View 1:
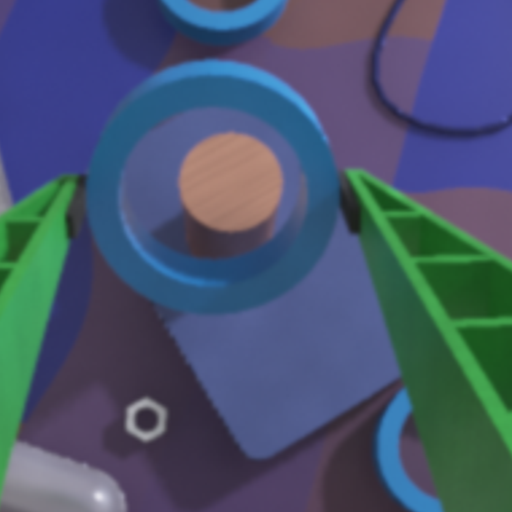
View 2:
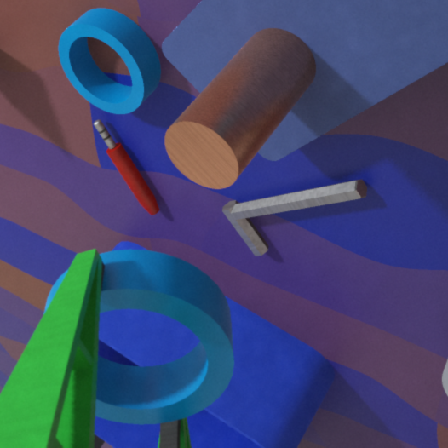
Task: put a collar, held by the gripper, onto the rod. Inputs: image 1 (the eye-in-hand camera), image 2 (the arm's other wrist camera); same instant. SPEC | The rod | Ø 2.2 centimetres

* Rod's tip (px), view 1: [230, 181]
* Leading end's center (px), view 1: [212, 177]
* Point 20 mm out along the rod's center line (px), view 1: [232, 152]
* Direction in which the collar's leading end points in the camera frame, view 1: [-0.04, -0.29, 0.95]
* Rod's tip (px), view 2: [200, 156]
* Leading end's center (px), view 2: [137, 320]
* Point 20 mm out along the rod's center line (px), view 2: [158, 205]
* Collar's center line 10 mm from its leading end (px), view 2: [134, 355]
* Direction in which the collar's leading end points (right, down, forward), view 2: [0.10, -0.58, 0.81]
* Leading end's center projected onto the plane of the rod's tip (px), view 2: [252, 170]
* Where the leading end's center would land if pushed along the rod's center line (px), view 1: [213, 247]
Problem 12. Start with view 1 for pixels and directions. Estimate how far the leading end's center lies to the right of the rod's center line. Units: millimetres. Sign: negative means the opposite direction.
-3.5
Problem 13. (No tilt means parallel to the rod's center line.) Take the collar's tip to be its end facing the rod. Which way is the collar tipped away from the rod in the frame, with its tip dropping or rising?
rising
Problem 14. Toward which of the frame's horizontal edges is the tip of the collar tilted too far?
Toward the top edge
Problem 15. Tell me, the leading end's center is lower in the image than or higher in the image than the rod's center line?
Lower
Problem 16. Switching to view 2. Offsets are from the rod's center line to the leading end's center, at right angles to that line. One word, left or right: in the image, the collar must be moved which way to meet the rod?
left
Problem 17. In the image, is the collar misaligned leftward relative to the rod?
No
